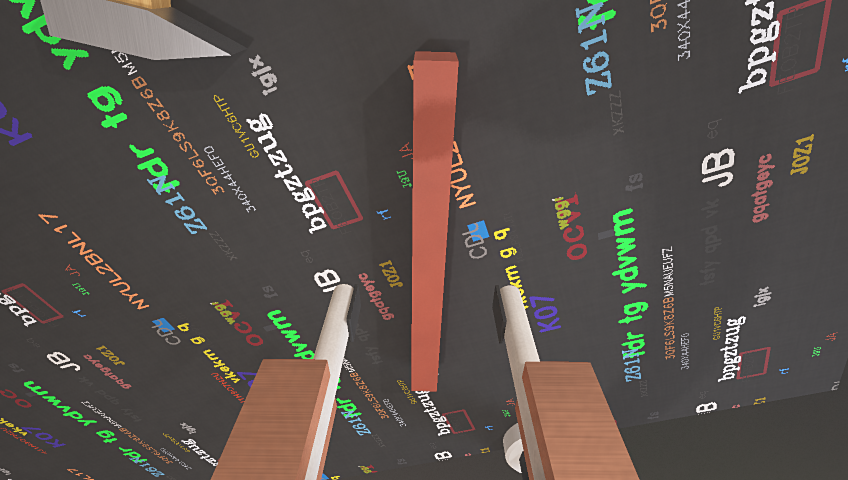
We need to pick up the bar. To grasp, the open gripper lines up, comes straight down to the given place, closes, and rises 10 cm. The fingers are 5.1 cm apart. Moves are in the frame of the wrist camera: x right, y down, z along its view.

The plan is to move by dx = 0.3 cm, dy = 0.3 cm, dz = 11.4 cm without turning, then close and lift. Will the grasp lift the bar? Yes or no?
No

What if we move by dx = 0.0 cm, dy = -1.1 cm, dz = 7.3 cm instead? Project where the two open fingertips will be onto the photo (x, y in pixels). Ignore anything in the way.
(380, 258) and (470, 259)

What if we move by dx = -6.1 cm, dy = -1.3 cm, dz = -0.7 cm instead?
(189, 261) and (329, 262)

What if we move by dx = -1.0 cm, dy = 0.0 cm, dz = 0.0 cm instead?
(333, 294) and (467, 295)
